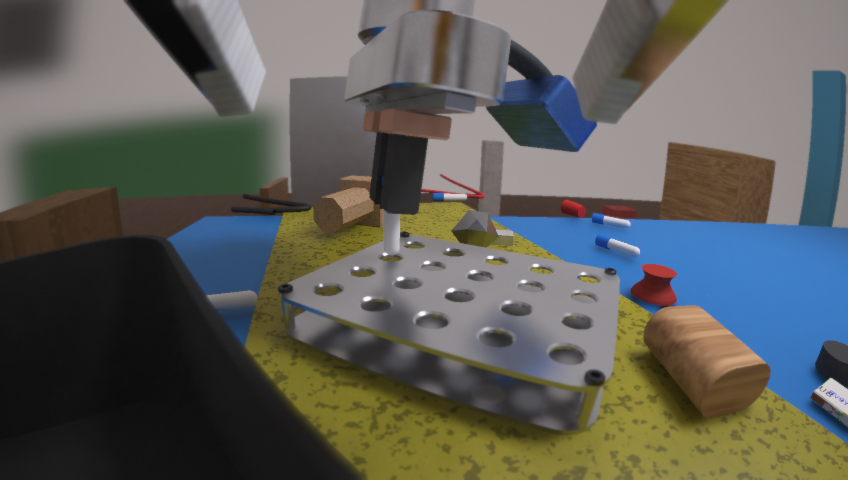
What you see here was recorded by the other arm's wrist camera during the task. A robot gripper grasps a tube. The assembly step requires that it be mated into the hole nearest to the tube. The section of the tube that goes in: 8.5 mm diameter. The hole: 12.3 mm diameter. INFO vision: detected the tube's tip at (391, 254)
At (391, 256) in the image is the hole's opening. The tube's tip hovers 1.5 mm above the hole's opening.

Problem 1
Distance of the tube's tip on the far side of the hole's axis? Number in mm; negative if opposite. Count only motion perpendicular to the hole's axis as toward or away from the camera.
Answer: -1.0
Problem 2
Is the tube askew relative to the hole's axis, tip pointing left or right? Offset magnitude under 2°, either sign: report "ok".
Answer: ok
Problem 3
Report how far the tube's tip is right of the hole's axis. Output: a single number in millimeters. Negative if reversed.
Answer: 0.3
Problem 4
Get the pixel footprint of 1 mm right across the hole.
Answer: 1.9
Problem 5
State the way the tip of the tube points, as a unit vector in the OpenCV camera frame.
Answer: [-0.03, 0.96, 0.28]
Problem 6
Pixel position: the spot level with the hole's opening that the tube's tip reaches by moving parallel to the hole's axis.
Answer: (391, 257)
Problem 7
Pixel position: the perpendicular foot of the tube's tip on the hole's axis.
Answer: (391, 254)
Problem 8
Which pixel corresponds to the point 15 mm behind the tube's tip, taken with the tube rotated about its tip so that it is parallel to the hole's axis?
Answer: (391, 227)
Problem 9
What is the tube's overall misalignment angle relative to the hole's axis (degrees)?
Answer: 0
